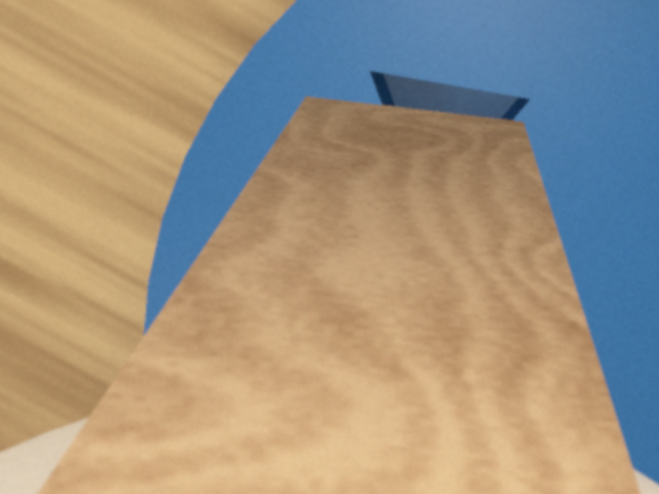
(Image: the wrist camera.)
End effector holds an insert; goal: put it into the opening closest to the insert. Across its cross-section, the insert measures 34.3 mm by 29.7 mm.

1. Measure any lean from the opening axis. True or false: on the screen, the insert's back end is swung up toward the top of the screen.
False

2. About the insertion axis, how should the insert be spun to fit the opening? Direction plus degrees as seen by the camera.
CW 3°

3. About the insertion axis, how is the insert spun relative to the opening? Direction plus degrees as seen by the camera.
CCW 3°

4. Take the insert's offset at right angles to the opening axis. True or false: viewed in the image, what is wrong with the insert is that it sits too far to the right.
False

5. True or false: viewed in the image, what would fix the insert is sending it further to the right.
True

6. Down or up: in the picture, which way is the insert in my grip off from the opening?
up
